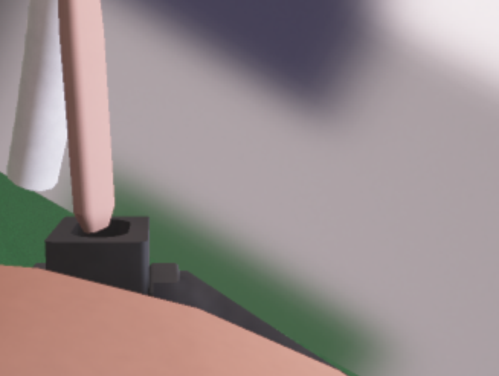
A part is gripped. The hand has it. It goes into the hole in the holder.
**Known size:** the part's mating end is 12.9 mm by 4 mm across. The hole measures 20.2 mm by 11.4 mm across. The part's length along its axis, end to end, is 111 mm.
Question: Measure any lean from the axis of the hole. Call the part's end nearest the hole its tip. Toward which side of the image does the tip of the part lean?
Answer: Right

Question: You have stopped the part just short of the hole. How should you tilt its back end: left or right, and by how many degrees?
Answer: Right, 3°

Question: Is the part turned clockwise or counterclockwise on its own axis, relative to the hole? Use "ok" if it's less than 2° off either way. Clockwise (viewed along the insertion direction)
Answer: Clockwise

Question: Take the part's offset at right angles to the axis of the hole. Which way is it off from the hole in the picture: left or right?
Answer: Left

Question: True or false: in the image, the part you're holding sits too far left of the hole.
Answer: True

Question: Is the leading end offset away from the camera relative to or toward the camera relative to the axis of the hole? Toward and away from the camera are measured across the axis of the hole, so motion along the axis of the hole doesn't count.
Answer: Toward

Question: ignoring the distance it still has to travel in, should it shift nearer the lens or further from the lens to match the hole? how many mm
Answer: further from the lens, 5 mm

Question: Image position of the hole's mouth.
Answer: [101, 227]

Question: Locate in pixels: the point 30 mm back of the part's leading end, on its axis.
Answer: [84, 68]

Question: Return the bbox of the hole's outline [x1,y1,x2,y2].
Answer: [71, 219, 130, 237]

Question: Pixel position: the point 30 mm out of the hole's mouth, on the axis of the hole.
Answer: [98, 73]

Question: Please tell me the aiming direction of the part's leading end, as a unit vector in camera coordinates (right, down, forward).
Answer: [0.04, 0.96, 0.27]

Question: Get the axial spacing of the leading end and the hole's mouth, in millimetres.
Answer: 1 mm

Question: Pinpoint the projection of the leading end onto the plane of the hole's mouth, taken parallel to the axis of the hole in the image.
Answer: [96, 232]

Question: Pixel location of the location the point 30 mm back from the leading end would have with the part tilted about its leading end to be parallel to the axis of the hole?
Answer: [91, 67]
